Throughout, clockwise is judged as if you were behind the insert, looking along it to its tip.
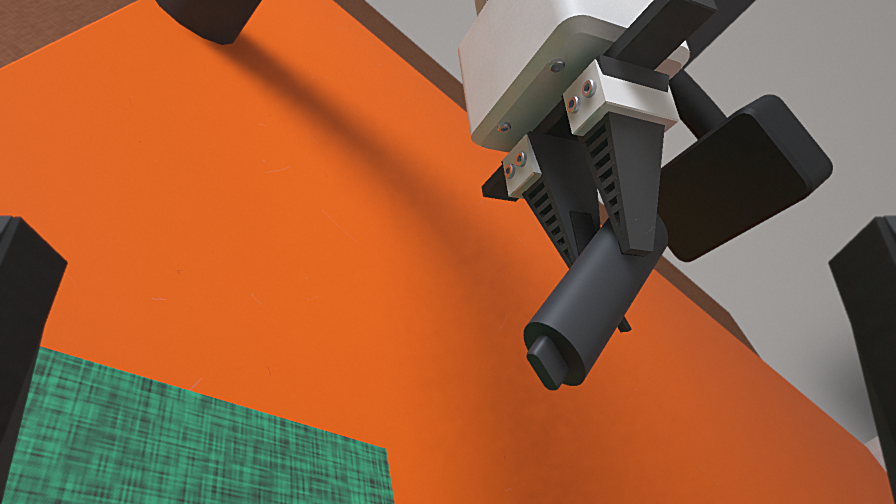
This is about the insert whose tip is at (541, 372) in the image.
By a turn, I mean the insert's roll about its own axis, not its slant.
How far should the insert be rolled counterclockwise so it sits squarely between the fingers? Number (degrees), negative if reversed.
-20
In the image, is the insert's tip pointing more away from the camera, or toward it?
toward
